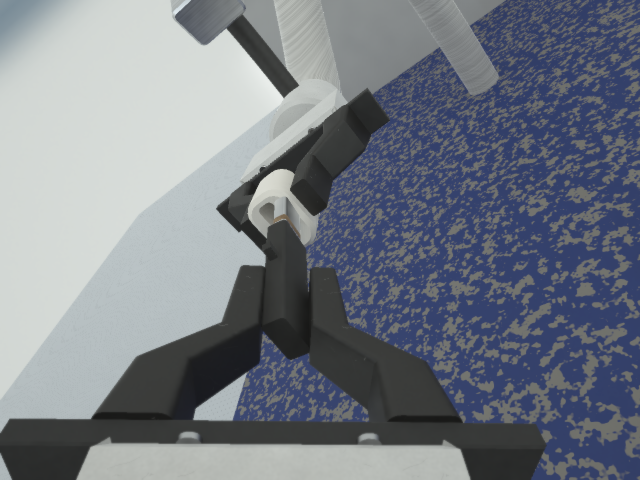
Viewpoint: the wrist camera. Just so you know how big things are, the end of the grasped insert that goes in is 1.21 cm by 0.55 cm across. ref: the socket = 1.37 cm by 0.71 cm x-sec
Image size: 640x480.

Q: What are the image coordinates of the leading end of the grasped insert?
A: (287, 209)
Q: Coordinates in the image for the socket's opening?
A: (274, 217)
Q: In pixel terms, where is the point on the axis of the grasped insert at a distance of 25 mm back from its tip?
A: (287, 247)
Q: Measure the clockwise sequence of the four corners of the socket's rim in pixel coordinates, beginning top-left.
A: (256, 210), (269, 200), (292, 225), (279, 234)
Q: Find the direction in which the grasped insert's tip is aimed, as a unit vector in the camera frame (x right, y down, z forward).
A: [-0.05, -0.59, 0.81]
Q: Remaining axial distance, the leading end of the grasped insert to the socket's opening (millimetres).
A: 2.9 mm
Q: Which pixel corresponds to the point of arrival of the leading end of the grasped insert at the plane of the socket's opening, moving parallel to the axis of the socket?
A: (288, 205)
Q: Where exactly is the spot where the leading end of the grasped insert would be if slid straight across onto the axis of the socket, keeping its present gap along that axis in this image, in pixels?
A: (273, 221)
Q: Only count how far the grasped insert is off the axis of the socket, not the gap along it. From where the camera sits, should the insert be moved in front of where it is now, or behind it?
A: behind
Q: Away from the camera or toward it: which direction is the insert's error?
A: Toward the camera.
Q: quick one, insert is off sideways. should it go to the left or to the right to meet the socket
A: to the left
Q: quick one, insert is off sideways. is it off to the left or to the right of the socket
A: to the right
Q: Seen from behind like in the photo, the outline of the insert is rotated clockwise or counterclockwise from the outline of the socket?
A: clockwise
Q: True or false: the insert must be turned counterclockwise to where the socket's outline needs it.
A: True
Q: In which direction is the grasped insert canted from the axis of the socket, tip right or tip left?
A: Left
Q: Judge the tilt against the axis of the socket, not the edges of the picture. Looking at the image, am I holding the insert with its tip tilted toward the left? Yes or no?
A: Yes
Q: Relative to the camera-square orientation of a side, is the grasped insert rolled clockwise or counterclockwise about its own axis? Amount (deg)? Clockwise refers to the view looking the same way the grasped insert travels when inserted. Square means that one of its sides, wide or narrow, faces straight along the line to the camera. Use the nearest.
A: Counterclockwise, 30°
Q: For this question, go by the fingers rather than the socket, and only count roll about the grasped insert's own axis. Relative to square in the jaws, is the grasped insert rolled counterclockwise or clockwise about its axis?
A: Counterclockwise
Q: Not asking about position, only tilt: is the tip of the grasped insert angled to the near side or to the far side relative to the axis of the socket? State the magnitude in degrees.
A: Near side, 5°
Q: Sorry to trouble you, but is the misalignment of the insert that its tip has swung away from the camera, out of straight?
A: No
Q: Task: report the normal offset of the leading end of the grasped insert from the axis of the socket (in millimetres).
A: 7.9 mm
